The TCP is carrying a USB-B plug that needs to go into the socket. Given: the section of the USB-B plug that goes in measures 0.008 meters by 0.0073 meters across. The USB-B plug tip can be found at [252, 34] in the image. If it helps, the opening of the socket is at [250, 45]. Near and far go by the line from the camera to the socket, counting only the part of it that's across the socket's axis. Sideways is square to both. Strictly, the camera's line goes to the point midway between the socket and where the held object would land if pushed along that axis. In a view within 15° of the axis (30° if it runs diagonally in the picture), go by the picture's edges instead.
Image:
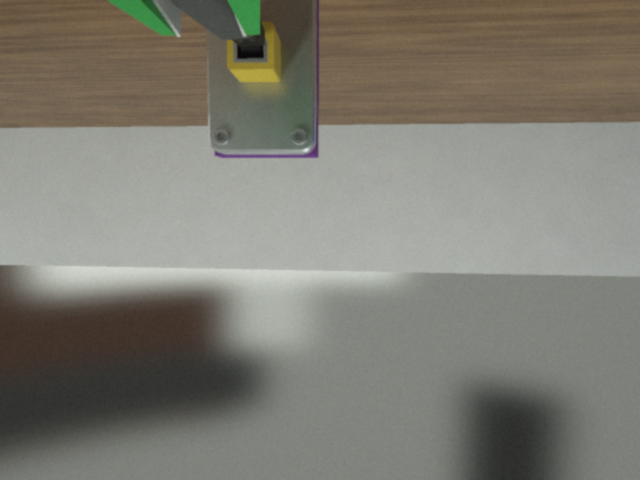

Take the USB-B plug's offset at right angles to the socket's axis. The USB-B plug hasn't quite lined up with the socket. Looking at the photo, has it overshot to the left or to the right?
It has overshot to the right.
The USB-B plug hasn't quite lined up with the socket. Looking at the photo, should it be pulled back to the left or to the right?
It should be pulled back to the left.
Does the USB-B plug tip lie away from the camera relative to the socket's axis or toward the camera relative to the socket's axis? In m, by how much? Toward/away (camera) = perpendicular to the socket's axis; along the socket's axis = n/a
Away, 0.0008 m
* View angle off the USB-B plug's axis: 28 degrees
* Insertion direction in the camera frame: [0.05, -0.10, 0.99]
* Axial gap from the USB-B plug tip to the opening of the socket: 0.0046 m
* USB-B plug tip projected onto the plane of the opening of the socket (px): [255, 39]
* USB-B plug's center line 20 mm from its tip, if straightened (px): [238, 7]
